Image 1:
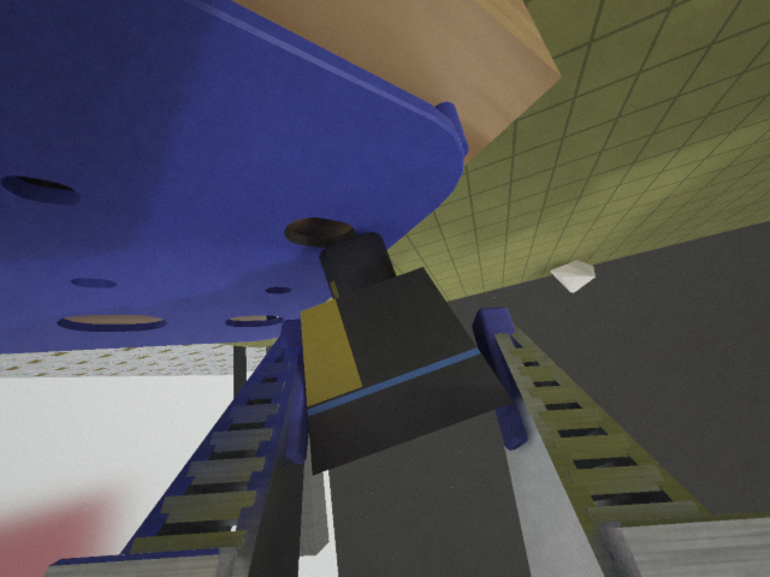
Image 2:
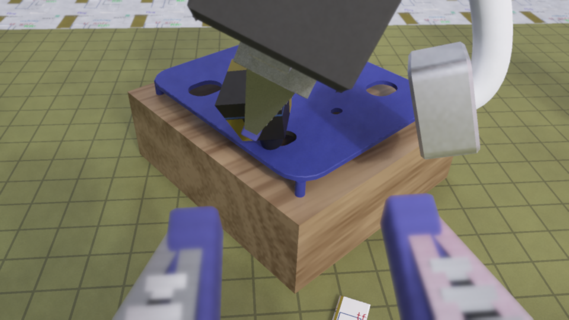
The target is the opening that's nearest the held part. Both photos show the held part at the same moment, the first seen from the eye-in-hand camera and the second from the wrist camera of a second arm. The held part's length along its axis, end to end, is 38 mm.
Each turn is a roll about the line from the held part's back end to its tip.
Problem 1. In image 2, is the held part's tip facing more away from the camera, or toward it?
Away
